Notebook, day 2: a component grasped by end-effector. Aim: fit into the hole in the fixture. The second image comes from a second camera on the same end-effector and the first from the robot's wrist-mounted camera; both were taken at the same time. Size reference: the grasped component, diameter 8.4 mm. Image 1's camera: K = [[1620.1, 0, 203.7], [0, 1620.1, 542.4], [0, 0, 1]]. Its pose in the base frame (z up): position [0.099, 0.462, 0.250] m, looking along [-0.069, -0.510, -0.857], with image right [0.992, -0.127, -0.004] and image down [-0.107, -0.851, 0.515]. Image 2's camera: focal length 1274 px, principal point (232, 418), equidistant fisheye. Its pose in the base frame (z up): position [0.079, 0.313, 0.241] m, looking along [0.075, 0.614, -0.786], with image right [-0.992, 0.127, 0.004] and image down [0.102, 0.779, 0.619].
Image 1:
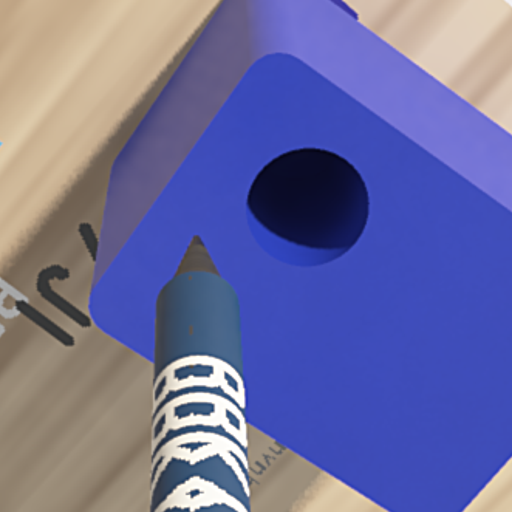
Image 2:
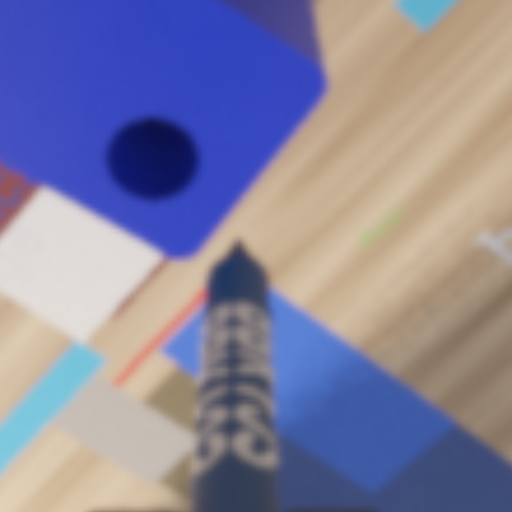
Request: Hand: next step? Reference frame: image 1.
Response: Swing the component's back end 8 degrees closer to the camera, pivoting on its leading end. Shift the component 12.6 mm right and 4.3 mm farther from the camera. Then push it straight in.
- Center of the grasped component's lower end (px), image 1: (196, 238)
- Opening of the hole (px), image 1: (307, 208)
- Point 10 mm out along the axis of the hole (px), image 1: (312, 238)
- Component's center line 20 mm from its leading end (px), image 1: (197, 337)
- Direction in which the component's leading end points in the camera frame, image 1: [-0.01, -0.63, 0.78]
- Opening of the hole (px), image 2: (152, 159)
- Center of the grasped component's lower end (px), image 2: (238, 239)
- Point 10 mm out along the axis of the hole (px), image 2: (149, 190)
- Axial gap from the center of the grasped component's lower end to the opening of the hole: 18.8 mm
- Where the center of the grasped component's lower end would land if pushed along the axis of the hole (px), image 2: (237, 178)
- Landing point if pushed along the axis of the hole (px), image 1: (197, 181)
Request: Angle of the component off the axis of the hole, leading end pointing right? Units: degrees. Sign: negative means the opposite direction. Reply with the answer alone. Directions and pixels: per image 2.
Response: 1
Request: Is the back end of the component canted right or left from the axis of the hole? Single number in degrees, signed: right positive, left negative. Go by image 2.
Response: -1
